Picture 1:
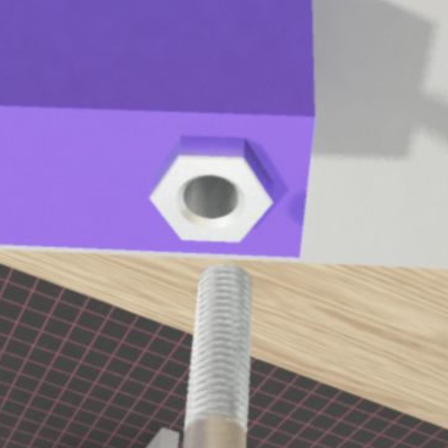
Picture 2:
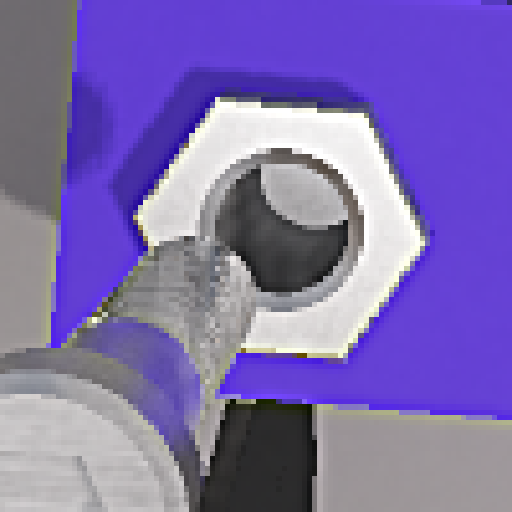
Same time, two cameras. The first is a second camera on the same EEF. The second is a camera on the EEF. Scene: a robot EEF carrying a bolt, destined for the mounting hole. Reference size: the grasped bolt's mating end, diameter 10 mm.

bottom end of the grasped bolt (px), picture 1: x=226, y=281
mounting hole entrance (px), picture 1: x=210, y=201
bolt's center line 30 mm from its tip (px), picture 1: x=216, y=413
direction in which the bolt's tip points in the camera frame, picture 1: [0.07, -0.75, 0.65]
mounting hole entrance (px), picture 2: x=281, y=230
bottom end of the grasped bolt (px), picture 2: x=192, y=299
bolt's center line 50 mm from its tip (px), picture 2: x=78, y=459
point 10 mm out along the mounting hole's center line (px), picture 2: x=270, y=248
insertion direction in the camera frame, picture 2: [-0.09, -0.07, 0.99]
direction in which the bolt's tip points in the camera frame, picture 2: [-0.09, -0.07, 0.99]
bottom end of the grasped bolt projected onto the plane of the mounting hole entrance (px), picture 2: x=228, y=249
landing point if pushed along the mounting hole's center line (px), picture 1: x=232, y=195
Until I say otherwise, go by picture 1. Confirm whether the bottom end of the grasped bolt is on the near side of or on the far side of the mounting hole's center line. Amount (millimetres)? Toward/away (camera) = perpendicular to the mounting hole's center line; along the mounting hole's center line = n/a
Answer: near side, 2.2 mm
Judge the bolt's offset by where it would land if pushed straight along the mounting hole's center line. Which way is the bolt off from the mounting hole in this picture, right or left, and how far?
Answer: Right, 4.2 mm
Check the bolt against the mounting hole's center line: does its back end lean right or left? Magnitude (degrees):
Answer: 0.0°
